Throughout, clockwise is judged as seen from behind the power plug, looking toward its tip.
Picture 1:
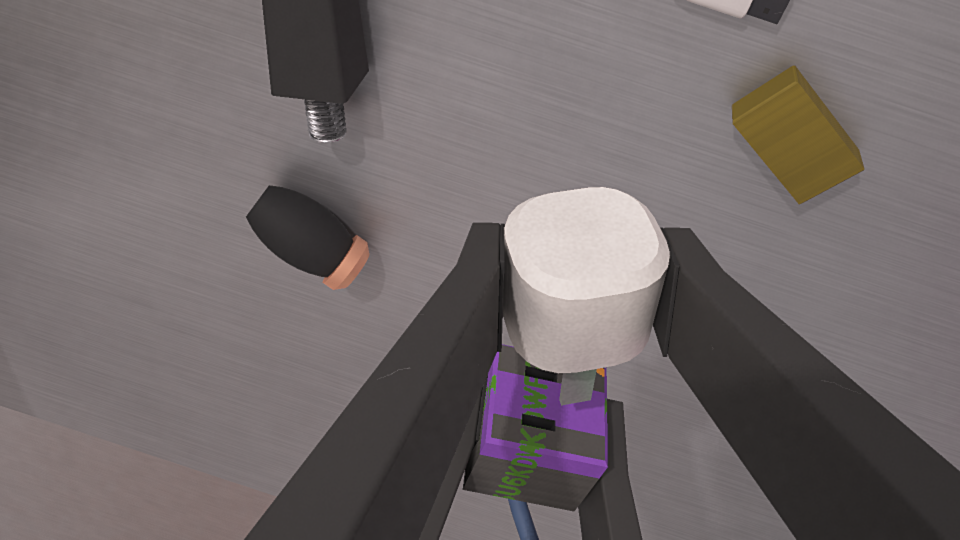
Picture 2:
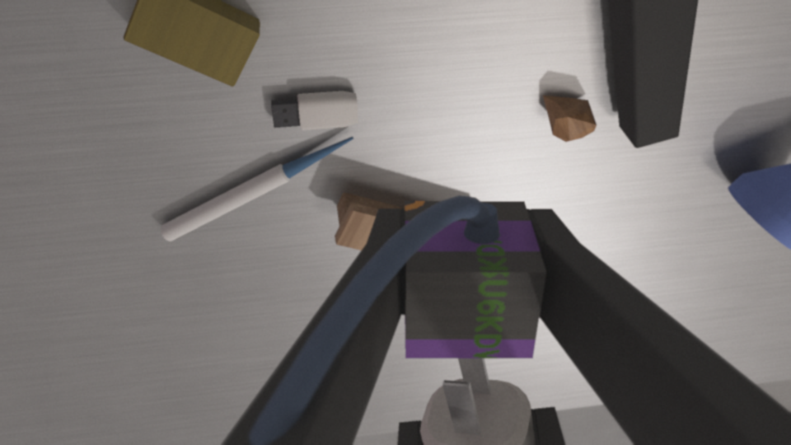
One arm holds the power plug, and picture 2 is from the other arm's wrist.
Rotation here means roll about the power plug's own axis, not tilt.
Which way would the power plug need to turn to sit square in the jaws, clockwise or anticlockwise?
clockwise
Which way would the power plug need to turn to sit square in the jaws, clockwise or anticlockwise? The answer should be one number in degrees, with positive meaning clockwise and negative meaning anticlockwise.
14
